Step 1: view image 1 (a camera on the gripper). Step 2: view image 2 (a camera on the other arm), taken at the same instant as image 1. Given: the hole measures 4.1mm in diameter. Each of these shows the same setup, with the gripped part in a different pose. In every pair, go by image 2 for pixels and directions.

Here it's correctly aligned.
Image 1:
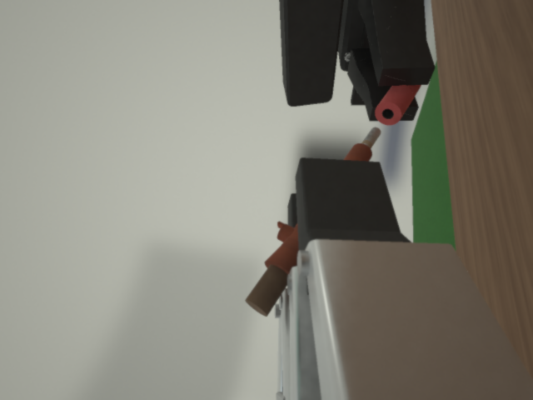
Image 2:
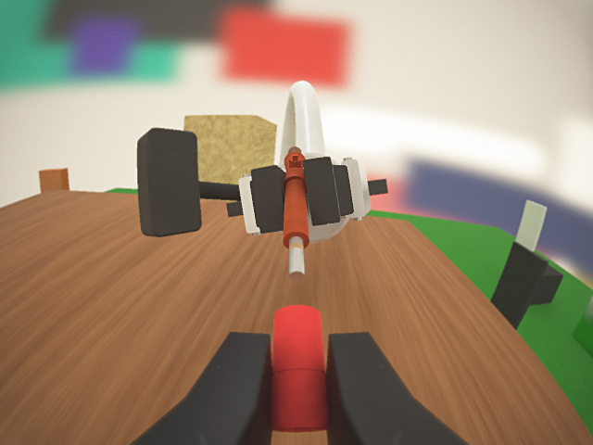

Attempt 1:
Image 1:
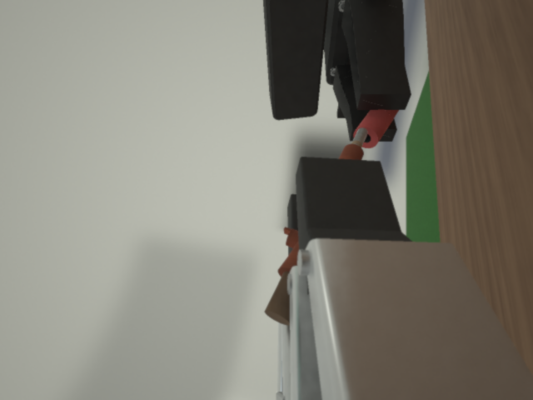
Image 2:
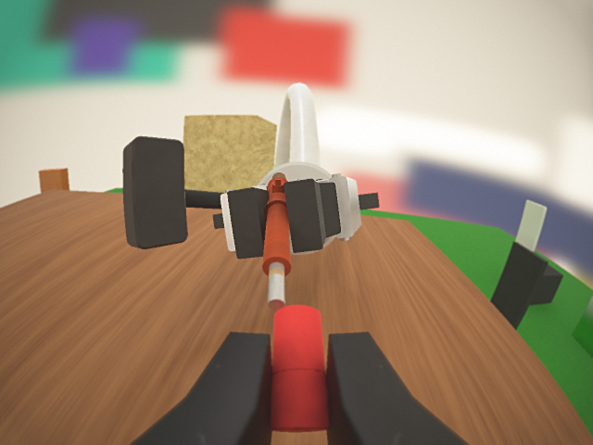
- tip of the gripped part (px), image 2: (276, 304)
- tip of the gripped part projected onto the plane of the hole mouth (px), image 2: (275, 314)

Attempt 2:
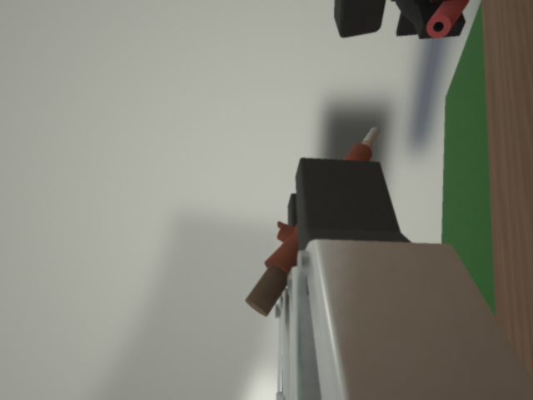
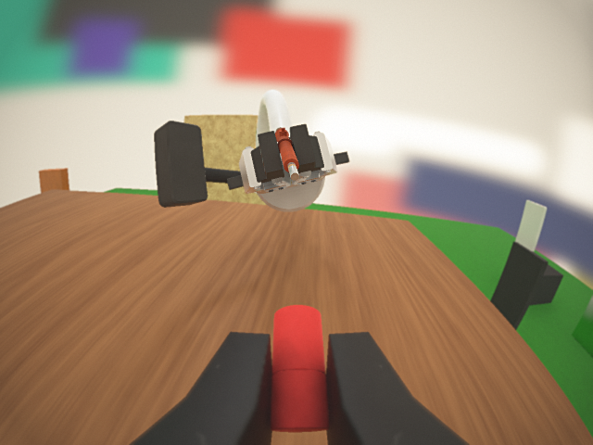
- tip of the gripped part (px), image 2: (294, 176)
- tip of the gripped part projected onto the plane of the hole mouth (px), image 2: (297, 325)

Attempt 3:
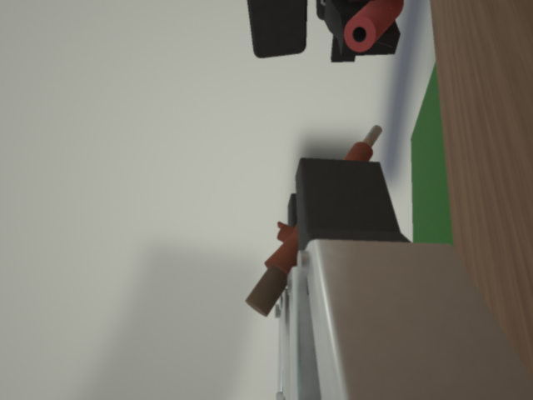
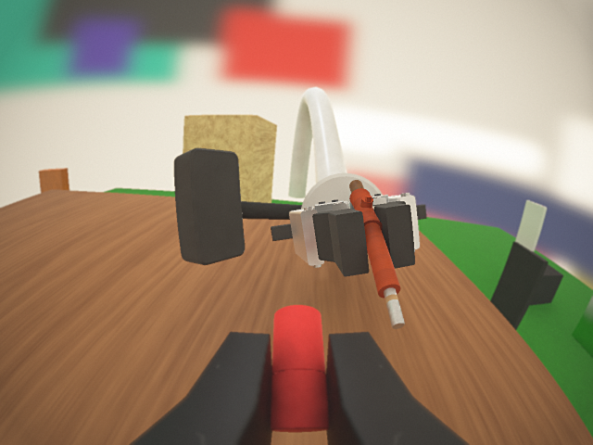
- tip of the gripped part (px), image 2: (398, 326)
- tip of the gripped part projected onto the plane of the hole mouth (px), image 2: (400, 334)
